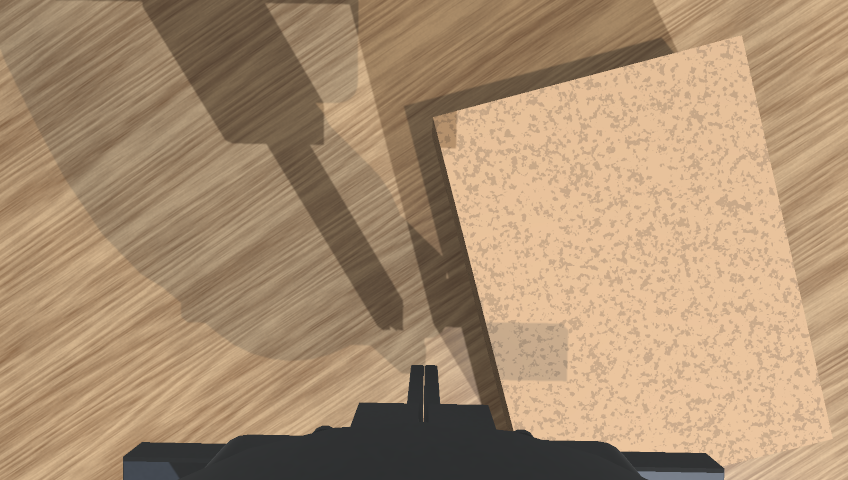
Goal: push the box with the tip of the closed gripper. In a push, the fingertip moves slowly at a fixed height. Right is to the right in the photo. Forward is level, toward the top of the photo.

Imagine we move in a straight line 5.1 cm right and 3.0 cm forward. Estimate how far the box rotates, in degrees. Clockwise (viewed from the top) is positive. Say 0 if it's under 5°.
0

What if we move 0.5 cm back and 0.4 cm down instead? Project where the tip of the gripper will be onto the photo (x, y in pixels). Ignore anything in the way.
[424, 391]

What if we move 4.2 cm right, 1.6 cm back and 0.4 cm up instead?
[565, 438]

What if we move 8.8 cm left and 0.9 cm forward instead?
[136, 349]
